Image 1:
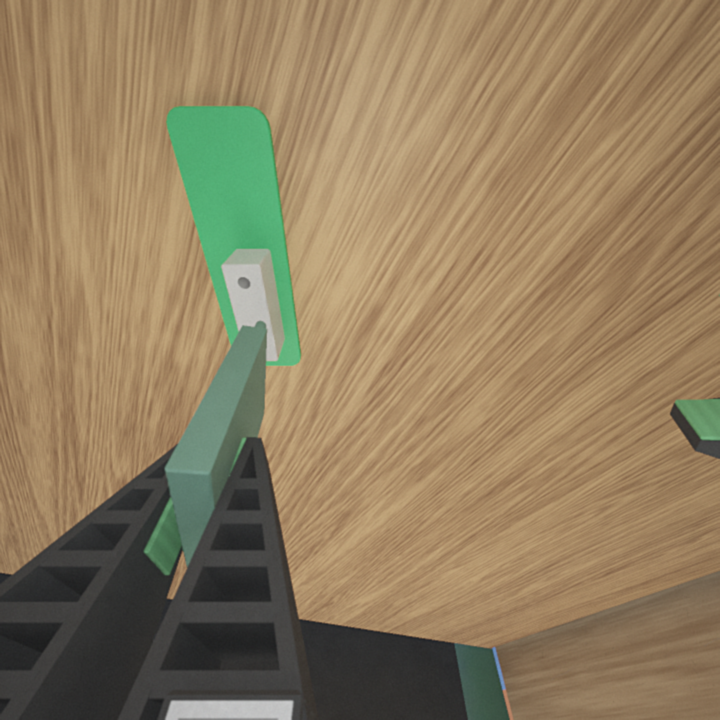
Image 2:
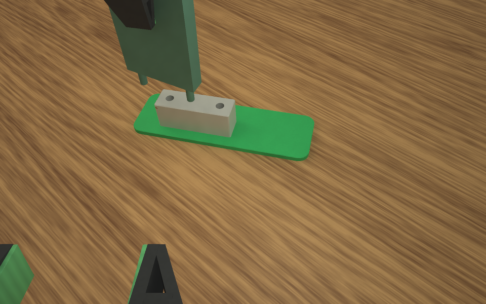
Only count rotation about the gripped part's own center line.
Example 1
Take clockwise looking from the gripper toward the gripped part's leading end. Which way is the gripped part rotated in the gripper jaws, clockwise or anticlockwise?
Clockwise

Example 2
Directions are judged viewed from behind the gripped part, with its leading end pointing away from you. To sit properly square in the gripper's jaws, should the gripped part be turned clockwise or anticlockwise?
Anticlockwise

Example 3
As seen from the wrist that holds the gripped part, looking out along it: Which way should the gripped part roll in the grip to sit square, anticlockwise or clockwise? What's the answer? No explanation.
Anticlockwise

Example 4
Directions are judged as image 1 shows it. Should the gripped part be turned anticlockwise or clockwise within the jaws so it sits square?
Anticlockwise
